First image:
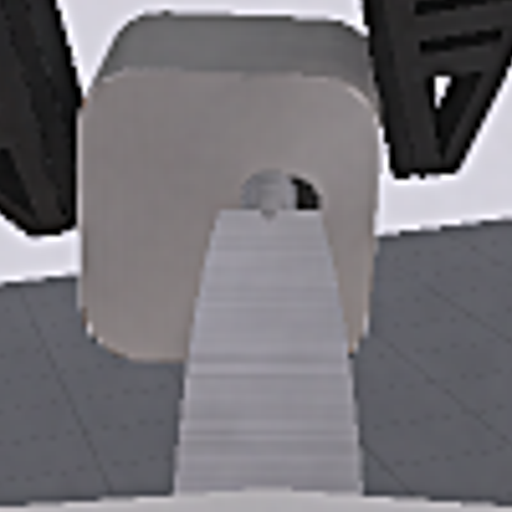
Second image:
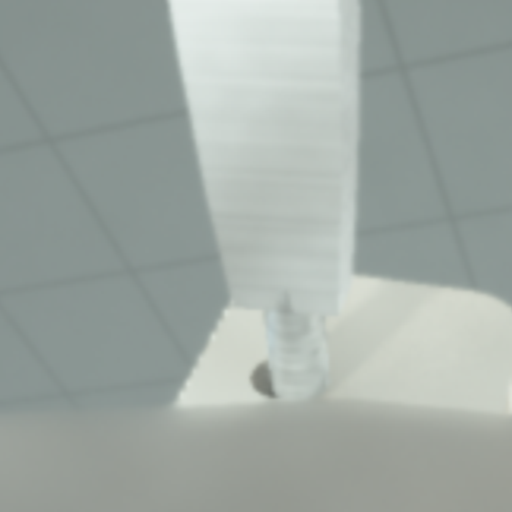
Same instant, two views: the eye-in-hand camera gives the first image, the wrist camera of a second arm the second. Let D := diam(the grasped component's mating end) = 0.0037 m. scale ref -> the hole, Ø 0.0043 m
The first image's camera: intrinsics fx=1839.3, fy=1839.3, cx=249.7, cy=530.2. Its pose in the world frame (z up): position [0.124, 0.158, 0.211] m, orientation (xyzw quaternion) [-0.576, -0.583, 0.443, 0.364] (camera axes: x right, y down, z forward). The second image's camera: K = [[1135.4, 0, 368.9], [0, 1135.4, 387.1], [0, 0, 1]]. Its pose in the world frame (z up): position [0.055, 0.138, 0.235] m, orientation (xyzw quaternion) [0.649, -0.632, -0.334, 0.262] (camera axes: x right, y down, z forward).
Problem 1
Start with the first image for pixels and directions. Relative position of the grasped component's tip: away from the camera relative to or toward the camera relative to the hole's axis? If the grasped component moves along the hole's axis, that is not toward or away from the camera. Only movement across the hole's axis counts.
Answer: toward
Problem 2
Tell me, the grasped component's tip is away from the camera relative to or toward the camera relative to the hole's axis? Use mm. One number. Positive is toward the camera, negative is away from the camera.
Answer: 1
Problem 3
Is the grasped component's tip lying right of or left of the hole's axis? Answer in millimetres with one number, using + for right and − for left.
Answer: -1
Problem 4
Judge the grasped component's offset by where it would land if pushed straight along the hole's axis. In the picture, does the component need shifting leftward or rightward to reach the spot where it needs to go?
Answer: It needs shifting rightward.
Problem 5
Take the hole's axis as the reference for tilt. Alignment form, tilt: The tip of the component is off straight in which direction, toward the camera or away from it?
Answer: The tip is off straight by 4° toward the camera.
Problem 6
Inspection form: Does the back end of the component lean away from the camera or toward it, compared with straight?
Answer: The back end leans 4° away from the camera.
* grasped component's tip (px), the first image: x=269, y=195
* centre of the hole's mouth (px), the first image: x=289, y=206
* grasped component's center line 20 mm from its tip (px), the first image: x=268, y=333
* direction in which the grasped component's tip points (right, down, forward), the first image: [0.01, -0.56, 0.83]
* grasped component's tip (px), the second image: x=300, y=385
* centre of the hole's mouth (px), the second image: x=283, y=377
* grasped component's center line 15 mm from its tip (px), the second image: x=281, y=167
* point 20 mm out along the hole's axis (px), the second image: x=262, y=90
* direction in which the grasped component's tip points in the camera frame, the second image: [0.04, 0.81, 0.59]
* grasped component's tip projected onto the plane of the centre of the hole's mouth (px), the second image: x=300, y=388
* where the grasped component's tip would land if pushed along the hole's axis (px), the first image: x=269, y=193
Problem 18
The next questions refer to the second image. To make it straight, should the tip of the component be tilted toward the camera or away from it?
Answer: The tip should be tilted 5° away from the camera.
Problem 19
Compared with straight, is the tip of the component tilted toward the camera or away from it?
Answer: The tip is tilted 5° toward the camera.
